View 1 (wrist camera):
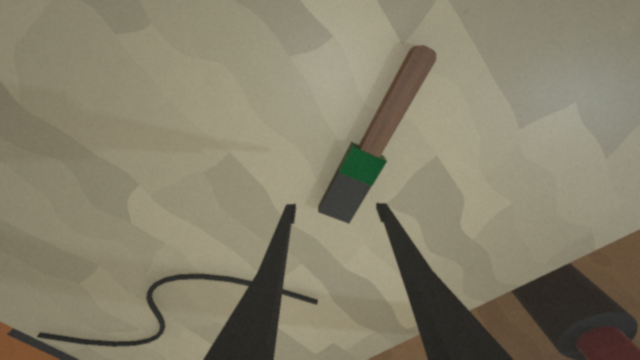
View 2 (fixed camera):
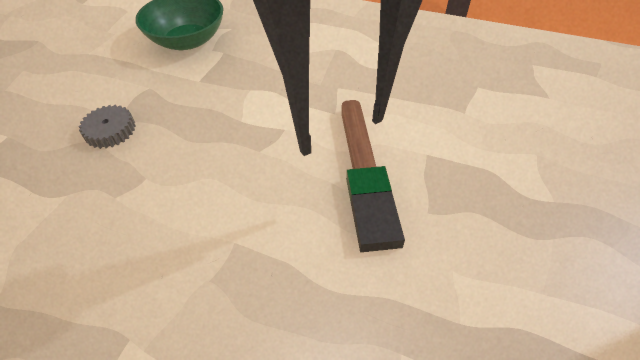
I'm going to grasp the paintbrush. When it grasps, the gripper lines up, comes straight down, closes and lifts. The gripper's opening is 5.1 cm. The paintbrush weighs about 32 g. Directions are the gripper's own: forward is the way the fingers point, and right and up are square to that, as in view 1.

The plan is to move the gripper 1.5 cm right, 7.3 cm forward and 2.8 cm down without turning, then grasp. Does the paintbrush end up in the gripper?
Yes

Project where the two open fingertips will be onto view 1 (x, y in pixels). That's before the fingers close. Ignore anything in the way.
(319, 189) and (374, 189)

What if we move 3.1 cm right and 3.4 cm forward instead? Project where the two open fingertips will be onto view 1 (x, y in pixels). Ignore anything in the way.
(340, 181) and (407, 180)

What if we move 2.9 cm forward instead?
(299, 185) and (368, 184)

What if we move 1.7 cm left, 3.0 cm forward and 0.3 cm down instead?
(277, 188) and (345, 187)

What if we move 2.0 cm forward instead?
(298, 190) and (370, 189)

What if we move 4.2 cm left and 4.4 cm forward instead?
(246, 177) and (311, 176)

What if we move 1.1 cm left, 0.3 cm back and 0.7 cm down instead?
(278, 217) and (358, 216)

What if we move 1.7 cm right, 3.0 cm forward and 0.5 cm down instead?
(322, 190) and (390, 189)

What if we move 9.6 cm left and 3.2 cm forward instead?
(171, 185) and (239, 184)
